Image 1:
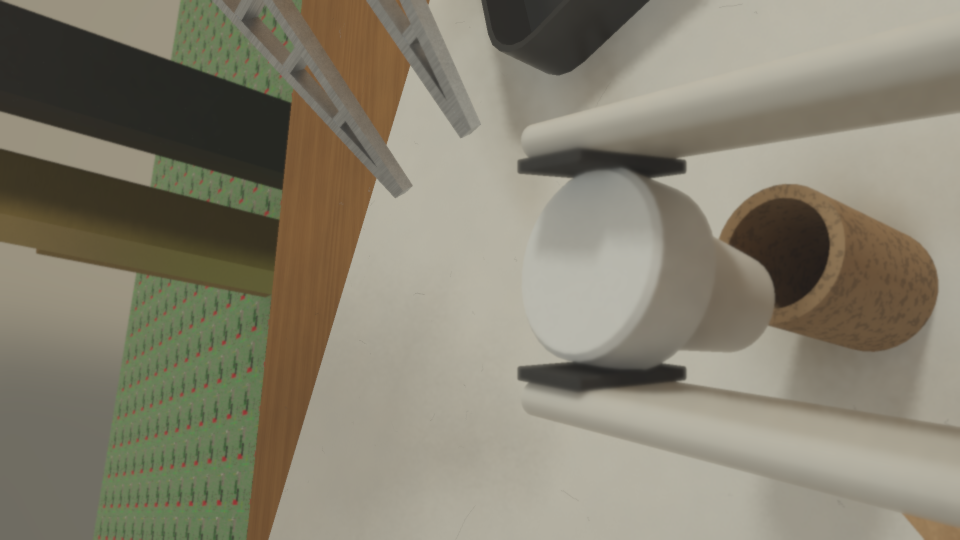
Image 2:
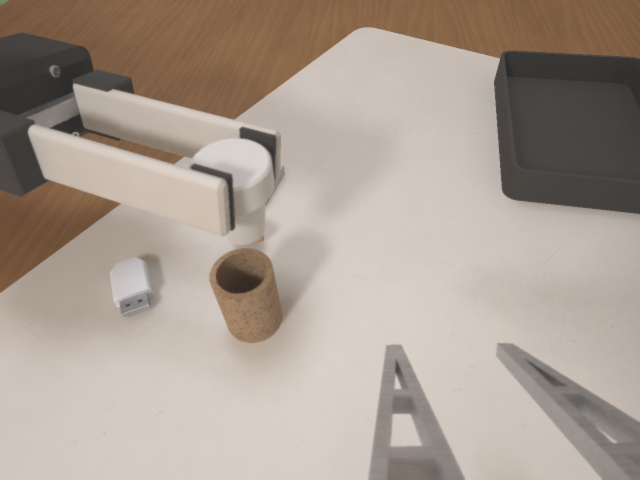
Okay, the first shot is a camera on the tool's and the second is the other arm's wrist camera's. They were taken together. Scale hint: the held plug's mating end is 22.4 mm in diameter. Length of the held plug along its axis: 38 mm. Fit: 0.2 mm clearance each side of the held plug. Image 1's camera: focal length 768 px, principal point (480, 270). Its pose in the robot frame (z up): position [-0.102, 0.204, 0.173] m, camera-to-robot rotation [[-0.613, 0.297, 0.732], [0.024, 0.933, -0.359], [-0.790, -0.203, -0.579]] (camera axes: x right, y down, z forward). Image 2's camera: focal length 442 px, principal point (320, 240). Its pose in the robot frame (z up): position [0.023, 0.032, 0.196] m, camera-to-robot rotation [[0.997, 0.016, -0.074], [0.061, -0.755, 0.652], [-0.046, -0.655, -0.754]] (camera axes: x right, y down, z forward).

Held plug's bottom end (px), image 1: (730, 303)
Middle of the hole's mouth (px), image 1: (774, 253)
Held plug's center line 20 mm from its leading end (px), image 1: (657, 282)
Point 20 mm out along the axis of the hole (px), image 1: (713, 229)
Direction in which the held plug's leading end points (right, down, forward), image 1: [0.81, 0.20, 0.56]
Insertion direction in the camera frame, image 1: [0.79, 0.20, 0.58]
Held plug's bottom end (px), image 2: (244, 229)
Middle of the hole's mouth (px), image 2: (241, 272)
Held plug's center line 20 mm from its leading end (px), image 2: (237, 196)
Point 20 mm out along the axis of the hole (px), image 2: (232, 243)
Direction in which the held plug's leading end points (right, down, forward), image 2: [0.02, 0.65, 0.76]
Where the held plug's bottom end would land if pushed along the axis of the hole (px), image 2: (250, 250)
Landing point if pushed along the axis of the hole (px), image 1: (776, 316)
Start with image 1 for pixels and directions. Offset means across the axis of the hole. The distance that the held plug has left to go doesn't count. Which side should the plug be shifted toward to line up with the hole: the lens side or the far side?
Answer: the far side
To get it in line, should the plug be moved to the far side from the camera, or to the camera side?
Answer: To the far side from the camera, 5.4 mm.
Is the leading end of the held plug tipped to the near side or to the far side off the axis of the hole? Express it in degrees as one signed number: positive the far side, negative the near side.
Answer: -1.4
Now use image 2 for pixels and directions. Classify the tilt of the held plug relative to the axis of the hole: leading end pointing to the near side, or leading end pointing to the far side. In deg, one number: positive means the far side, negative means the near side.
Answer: 0.9
